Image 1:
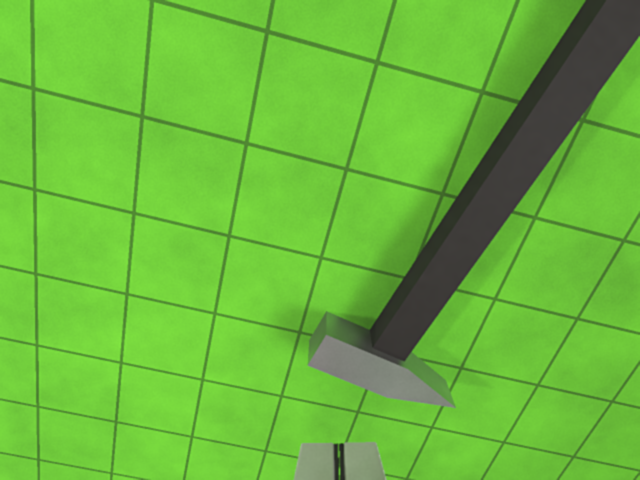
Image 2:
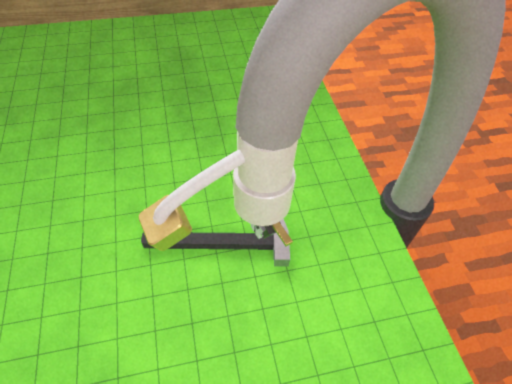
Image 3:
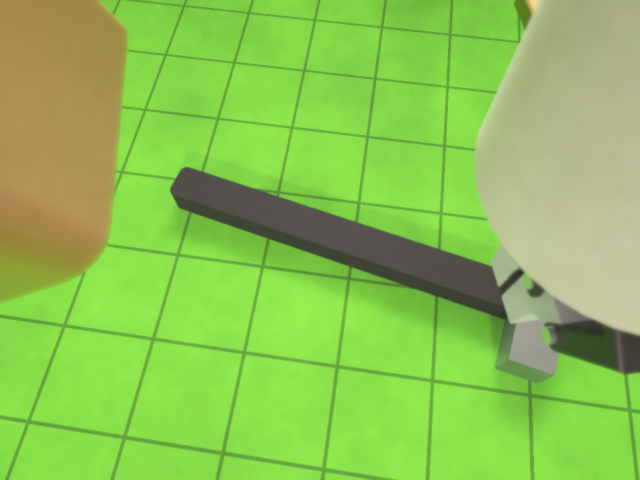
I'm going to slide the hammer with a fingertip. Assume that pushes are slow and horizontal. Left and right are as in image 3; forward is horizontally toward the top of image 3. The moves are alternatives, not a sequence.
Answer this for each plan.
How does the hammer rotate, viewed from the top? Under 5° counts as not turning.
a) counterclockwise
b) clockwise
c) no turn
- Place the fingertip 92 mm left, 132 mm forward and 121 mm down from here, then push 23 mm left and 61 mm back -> a
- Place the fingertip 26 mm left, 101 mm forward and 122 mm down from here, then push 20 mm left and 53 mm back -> a
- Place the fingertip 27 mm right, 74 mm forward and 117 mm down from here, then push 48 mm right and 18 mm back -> b
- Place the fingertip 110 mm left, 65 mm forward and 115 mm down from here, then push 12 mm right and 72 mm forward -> b
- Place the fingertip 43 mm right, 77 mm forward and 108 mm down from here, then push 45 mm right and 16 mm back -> b
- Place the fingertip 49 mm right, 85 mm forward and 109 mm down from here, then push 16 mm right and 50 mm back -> b
